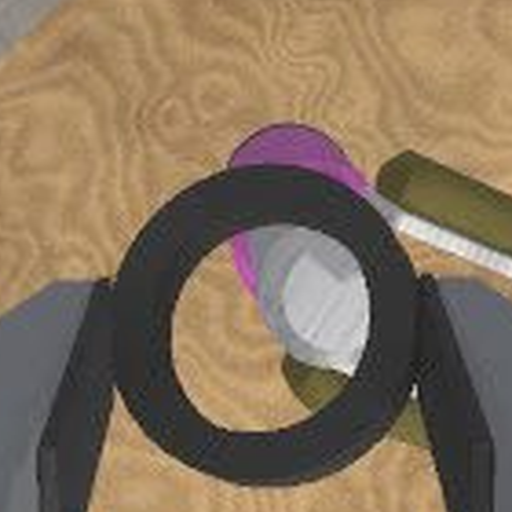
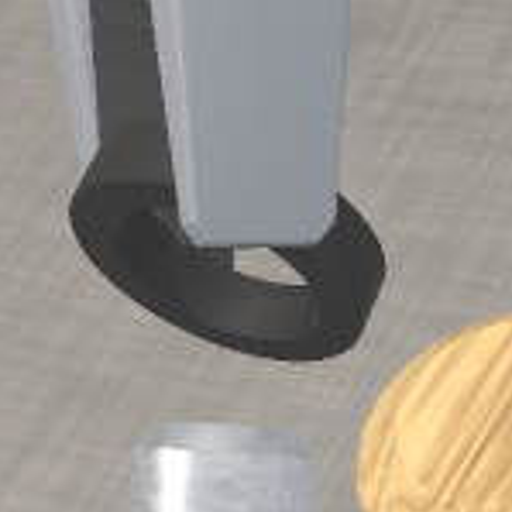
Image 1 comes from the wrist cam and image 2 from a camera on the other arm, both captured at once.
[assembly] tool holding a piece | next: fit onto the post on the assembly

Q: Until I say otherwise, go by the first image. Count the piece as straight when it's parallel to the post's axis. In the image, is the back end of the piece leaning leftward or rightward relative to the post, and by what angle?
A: Leftward, 17°
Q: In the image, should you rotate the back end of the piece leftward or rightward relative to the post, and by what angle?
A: Rightward, 17°
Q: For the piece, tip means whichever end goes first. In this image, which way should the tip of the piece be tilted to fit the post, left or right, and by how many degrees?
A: Left, 17 degrees
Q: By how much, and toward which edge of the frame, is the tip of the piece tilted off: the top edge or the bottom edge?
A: 24° toward the bottom edge
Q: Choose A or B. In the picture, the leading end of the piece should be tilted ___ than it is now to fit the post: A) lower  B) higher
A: B
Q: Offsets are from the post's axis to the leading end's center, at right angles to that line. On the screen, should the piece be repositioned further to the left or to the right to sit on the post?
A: It should be repositioned further to the right.
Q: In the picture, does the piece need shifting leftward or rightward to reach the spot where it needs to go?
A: It needs shifting rightward.
